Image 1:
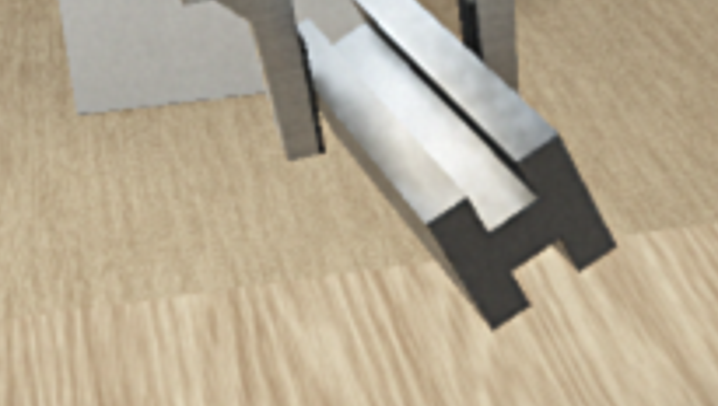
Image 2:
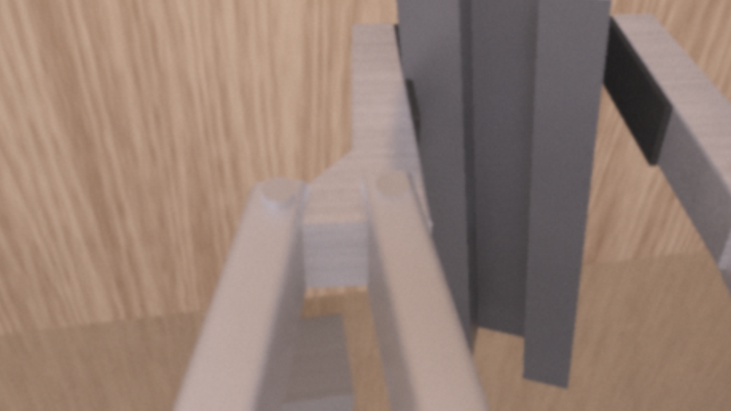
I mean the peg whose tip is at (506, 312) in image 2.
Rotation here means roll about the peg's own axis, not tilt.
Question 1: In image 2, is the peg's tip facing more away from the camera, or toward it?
away
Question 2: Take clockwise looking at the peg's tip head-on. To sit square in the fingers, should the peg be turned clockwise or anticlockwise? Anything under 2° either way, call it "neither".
clockwise
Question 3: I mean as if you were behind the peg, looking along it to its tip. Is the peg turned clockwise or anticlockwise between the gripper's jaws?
clockwise
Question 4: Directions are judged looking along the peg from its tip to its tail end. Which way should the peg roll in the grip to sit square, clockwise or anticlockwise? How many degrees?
21° clockwise
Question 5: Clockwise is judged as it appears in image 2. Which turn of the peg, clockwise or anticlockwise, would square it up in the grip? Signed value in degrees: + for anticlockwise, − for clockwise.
+21
